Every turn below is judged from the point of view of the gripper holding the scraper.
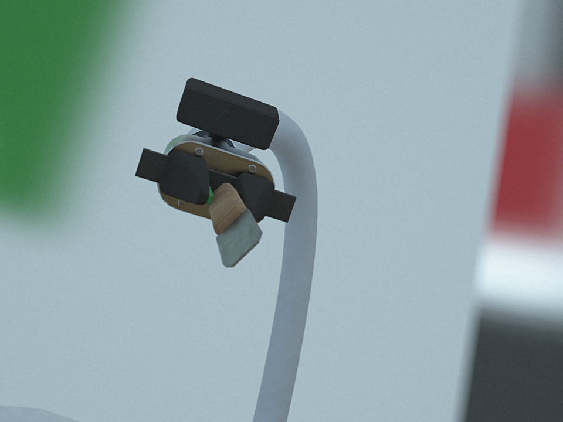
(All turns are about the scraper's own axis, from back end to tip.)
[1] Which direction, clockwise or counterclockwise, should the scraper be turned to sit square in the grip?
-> clockwise
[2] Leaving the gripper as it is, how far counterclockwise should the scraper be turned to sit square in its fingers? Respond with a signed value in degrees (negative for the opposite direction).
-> -28
